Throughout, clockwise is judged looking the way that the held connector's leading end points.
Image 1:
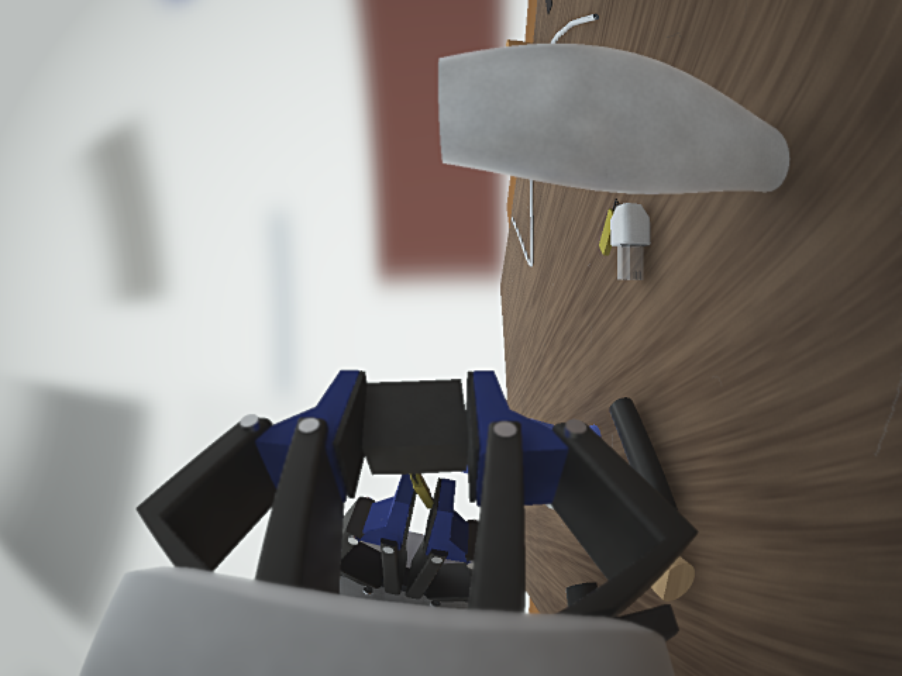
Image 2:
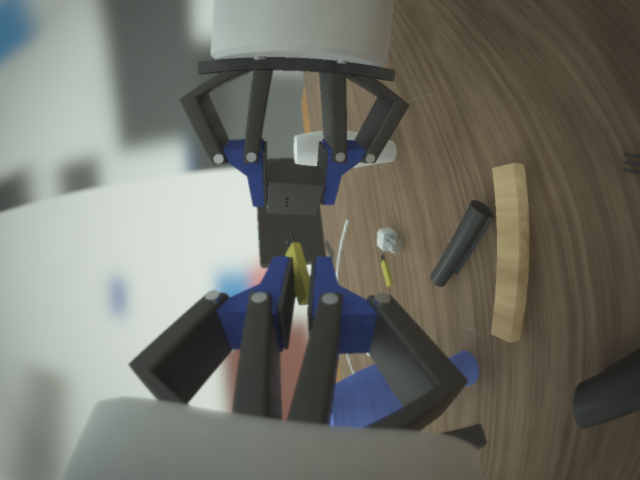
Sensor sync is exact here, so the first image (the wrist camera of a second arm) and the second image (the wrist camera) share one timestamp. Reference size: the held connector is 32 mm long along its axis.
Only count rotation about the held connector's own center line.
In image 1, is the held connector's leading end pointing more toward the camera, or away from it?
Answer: toward
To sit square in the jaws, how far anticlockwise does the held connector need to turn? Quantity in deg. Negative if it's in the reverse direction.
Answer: 28
